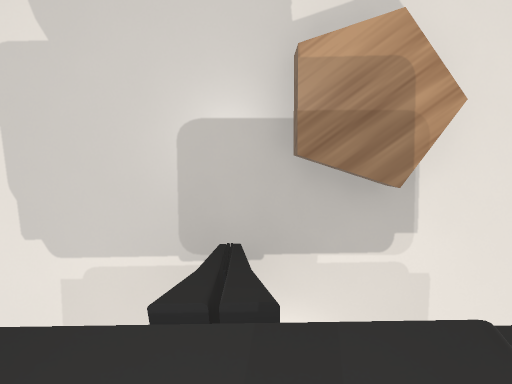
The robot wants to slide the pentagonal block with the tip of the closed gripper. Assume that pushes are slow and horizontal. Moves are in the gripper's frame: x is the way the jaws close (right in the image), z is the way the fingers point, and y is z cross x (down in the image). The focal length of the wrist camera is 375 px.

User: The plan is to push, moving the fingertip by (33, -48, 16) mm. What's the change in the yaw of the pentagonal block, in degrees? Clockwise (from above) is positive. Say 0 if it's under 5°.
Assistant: 27

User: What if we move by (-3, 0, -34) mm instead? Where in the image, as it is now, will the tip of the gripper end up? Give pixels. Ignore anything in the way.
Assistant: (210, 336)

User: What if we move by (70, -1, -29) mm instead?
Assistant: (511, 312)

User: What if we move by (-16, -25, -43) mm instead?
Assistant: (122, 271)

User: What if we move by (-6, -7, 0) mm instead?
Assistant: (210, 237)
